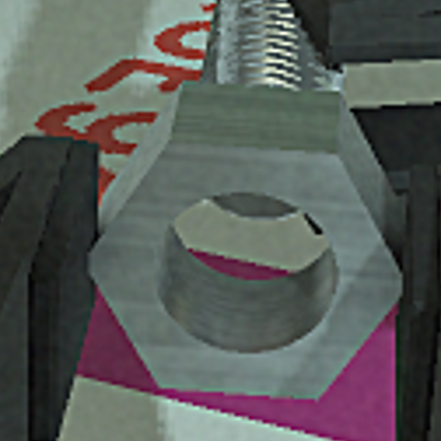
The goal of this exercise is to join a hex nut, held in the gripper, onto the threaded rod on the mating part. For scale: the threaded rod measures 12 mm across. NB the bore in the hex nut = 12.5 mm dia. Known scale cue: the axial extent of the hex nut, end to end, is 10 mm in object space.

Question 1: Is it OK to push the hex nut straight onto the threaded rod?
Yes. It's lined up and straight, so guide it straight on.

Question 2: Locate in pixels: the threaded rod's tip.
(261, 156)

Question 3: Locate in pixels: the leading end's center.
(255, 205)

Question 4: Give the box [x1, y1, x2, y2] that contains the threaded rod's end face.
[186, 87, 337, 222]

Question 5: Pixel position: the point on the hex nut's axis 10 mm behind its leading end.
(245, 273)

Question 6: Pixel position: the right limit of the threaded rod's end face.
(336, 166)

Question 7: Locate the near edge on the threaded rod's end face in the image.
(271, 88)

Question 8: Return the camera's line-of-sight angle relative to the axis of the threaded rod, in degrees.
26

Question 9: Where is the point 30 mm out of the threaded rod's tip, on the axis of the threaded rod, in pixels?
(232, 366)

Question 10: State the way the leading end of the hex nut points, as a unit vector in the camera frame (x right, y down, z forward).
[0.04, -0.43, 0.90]

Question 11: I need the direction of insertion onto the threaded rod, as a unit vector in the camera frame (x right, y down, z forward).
[0.04, -0.43, 0.90]

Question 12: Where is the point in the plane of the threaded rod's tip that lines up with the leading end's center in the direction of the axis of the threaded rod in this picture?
(261, 156)
